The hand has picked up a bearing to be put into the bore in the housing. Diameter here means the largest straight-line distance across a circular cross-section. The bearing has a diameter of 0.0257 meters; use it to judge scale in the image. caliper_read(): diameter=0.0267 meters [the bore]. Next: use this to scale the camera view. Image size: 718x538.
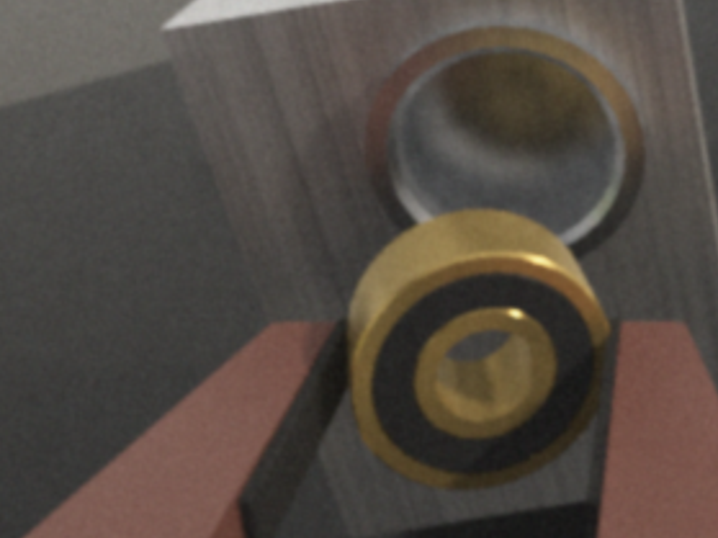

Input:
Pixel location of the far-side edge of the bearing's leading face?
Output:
(453, 427)

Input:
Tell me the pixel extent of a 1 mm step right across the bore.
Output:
8.3

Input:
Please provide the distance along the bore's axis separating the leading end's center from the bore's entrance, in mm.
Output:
18.7 mm

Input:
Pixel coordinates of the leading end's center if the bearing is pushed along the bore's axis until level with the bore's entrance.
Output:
(491, 231)

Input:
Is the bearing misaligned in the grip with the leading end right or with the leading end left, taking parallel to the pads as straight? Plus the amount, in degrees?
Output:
Left, 19°

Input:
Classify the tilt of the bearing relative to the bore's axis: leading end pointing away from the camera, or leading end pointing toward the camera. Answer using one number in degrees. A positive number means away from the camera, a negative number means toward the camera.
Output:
+12

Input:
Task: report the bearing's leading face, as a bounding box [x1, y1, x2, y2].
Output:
[347, 209, 586, 427]

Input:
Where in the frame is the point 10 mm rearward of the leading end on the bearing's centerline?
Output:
(484, 366)

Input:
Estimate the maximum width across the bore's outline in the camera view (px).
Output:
220 px

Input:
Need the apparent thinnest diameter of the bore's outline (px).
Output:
193 px

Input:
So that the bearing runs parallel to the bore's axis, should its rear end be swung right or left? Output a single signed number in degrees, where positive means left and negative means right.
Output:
+13

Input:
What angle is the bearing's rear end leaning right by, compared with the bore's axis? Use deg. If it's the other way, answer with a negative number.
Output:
+13

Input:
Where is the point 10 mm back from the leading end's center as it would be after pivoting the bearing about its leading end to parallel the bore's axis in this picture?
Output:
(458, 381)

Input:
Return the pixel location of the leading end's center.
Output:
(471, 320)

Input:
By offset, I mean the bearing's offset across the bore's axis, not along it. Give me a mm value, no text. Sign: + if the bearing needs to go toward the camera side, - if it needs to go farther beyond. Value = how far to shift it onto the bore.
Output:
10.7

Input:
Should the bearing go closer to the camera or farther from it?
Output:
Closer

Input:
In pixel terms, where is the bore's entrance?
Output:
(506, 157)
